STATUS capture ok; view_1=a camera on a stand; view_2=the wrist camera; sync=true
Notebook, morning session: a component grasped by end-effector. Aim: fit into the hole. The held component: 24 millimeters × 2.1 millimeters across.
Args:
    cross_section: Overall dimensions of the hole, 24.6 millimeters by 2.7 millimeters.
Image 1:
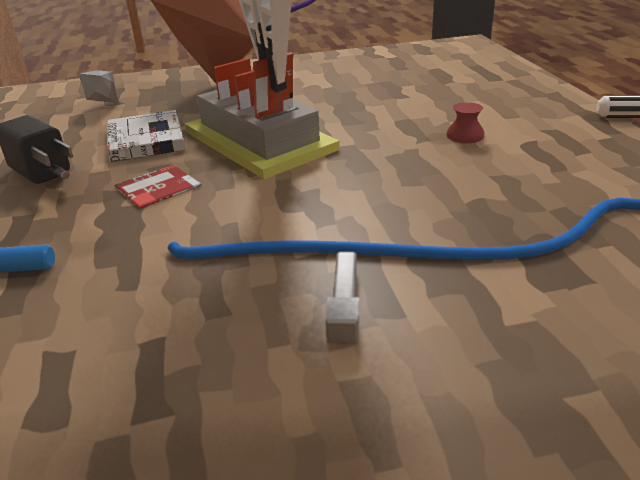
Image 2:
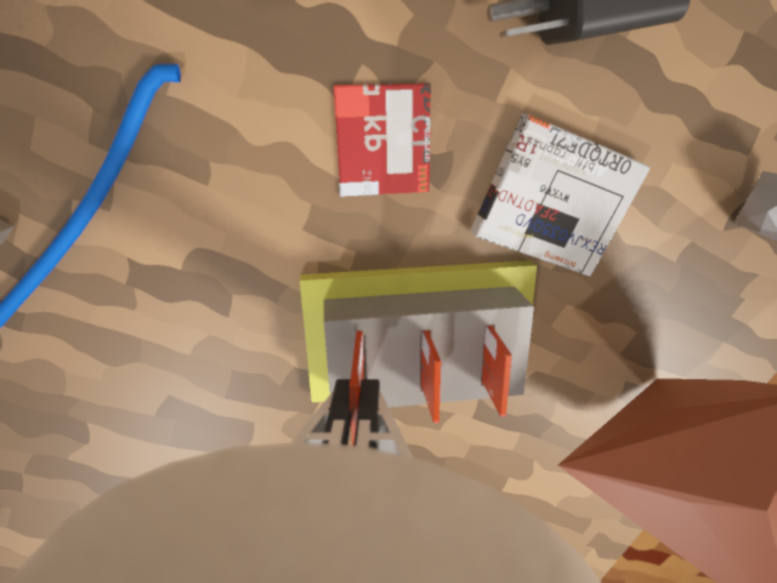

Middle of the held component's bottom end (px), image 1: x=274, y=113
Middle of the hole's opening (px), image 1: x=279, y=113
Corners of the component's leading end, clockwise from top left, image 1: x=255, y=118, x=290, y=107, x=292, y=108, x=257, y=119
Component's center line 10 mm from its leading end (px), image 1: x=274, y=96
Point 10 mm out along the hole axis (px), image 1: x=277, y=96
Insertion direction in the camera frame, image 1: [0.05, 0.83, 0.55]
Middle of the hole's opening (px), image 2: x=361, y=366
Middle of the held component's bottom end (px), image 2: x=360, y=360
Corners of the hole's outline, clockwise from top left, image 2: x=356, y=336, x=364, y=335, x=366, y=395, x=359, y=395
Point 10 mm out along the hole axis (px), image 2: x=363, y=382
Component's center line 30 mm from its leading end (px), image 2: x=354, y=415
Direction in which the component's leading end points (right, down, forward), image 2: [0.00, -0.41, 0.91]
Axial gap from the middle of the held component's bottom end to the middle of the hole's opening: 0.14 cm
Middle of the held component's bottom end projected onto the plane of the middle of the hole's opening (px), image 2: x=360, y=358
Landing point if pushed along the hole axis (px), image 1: x=274, y=115

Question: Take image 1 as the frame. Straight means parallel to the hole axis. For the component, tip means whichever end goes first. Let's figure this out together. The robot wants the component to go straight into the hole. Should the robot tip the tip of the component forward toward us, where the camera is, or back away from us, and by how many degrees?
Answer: Forward toward us, 6 degrees.

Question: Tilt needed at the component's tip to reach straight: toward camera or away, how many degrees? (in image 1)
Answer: Toward, 6°

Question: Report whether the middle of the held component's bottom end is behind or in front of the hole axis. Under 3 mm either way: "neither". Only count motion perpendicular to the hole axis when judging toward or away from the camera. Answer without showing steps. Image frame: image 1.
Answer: neither

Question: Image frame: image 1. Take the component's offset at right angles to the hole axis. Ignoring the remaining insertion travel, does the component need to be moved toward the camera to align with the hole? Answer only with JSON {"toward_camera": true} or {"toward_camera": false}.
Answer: {"toward_camera": false}

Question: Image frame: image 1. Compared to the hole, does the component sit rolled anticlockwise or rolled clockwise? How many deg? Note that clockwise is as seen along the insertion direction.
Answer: Clockwise, 1°

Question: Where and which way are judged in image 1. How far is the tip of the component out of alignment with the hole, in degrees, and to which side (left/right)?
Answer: 4 degrees, left

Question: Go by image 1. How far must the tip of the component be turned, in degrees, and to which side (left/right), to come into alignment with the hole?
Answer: 4 degrees, right
